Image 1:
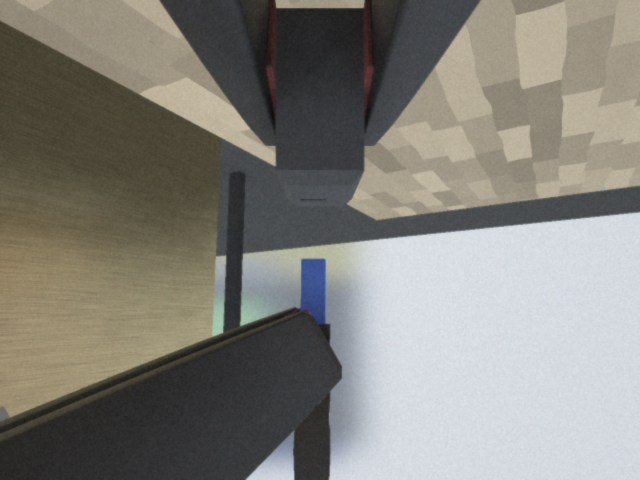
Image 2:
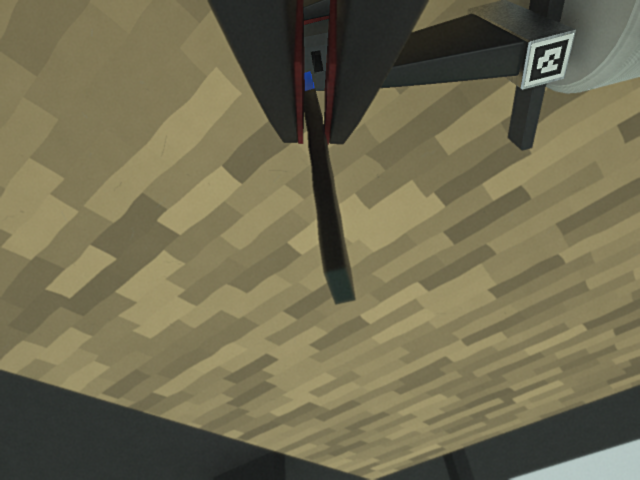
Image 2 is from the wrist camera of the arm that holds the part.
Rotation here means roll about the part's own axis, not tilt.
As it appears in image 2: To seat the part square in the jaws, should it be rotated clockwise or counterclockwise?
Clockwise
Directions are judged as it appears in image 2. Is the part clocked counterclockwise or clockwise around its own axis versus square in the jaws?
Counterclockwise
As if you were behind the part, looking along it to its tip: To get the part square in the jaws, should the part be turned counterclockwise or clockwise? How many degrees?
Clockwise, 16 degrees
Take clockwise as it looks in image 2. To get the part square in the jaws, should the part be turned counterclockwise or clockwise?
Clockwise
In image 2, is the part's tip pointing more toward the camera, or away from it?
Away
